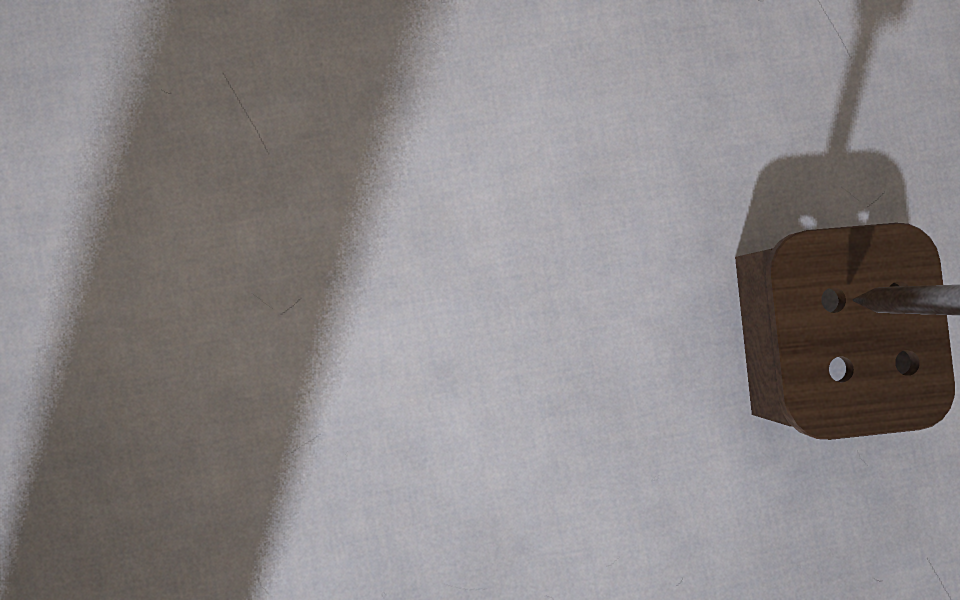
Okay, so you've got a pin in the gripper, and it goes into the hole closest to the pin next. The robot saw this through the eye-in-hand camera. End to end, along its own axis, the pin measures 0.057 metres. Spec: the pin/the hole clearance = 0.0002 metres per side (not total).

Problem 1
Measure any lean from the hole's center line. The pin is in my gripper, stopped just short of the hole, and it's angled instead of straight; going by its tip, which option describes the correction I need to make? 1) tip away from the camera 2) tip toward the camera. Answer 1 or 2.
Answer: 2
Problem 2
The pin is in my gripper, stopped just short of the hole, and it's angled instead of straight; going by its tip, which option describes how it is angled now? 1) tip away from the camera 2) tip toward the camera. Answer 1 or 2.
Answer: 1
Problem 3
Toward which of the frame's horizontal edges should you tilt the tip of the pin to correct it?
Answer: Toward the bottom edge
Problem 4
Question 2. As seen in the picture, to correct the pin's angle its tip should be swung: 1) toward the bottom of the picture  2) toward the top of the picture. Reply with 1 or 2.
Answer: 1
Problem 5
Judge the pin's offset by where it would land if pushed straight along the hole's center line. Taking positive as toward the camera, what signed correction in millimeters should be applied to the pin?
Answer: +2.5 mm
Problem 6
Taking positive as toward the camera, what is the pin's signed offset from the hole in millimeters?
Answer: -2.5 mm
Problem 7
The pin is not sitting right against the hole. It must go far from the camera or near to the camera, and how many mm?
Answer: Near to the camera, by 2.5 mm.
